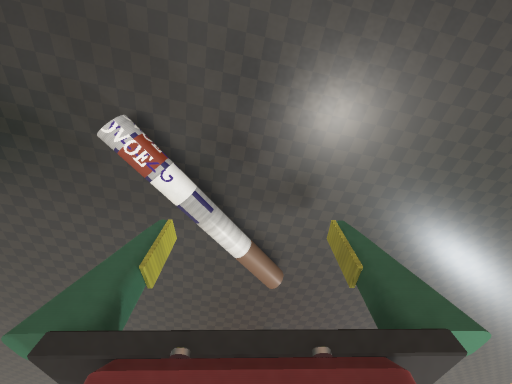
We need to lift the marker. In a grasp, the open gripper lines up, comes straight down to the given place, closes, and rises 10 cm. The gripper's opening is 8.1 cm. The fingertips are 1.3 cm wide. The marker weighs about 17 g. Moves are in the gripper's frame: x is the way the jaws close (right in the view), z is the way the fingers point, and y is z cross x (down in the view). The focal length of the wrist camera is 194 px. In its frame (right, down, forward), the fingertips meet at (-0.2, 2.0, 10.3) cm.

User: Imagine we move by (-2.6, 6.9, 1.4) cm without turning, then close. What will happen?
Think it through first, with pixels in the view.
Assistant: Open fingertips: (164, 288) and (271, 287)
Their height above the table: 1.2 cm
Way in: a finger hits the marker at (275, 287).
Answer: A finger hits the marker on the way in.

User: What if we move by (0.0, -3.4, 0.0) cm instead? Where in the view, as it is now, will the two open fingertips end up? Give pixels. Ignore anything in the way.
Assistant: (160, 168) and (343, 170)

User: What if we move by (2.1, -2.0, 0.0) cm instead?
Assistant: (212, 195) and (380, 196)

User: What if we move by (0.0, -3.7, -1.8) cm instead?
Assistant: (136, 180) and (366, 182)

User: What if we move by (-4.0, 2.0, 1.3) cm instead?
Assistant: (125, 239) and (253, 239)

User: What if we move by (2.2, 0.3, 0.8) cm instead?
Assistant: (220, 223) and (361, 224)

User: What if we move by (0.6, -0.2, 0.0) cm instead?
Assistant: (185, 225) and (340, 225)

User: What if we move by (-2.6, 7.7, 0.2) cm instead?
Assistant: (160, 309) and (272, 309)
